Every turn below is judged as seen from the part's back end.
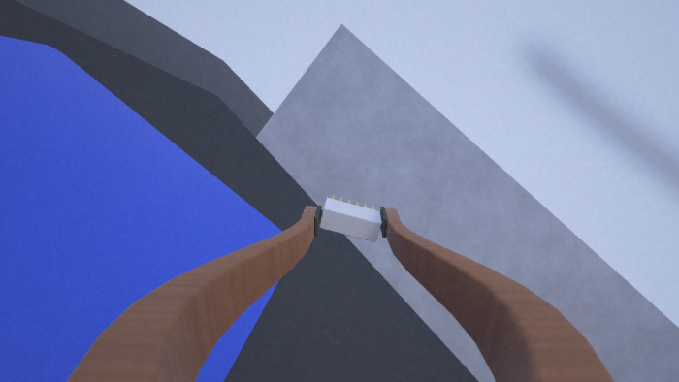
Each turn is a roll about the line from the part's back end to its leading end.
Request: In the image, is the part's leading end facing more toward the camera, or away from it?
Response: Away
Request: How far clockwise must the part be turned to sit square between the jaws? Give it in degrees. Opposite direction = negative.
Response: -14.1
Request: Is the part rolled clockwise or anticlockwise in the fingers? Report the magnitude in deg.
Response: Clockwise, 14.1 degrees
